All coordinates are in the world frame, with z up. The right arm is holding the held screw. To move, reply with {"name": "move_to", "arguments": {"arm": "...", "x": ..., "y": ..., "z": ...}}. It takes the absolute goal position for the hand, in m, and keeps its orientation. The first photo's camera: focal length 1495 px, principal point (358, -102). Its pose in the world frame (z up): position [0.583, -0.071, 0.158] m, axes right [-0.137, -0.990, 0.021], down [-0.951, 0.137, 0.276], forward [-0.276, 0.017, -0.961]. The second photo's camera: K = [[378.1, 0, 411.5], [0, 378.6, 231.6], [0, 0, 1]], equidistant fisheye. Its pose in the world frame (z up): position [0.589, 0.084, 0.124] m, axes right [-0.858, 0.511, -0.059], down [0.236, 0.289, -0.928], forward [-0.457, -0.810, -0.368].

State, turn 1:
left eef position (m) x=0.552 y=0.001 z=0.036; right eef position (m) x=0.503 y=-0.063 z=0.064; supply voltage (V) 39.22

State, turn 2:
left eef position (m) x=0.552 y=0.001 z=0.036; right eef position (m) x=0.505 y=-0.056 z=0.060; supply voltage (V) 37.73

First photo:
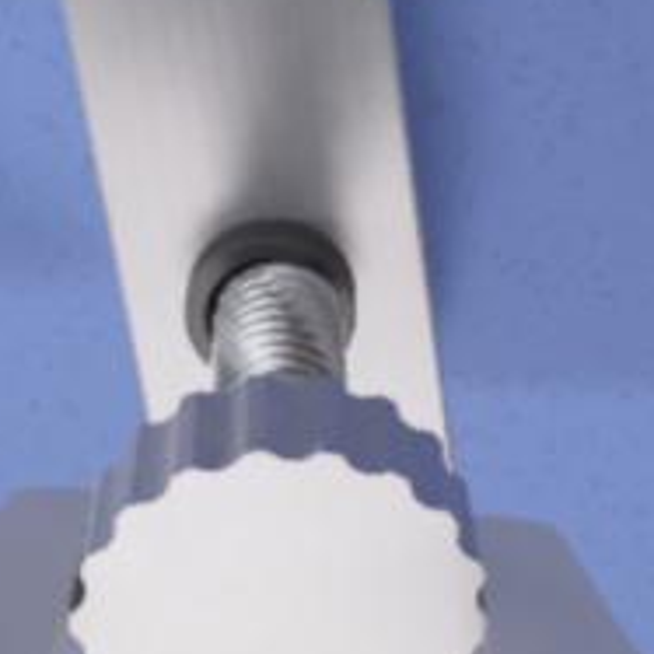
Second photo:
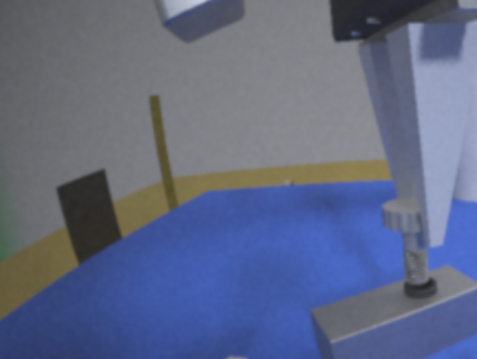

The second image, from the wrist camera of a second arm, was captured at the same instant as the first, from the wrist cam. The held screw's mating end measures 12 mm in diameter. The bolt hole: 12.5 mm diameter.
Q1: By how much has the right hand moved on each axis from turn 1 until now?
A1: x=0.002 y=0.007 z=-0.004
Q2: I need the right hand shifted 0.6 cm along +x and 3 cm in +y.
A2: {"name": "move_to", "arguments": {"arm": "right", "x": 0.511, "y": -0.026, "z": 0.060}}
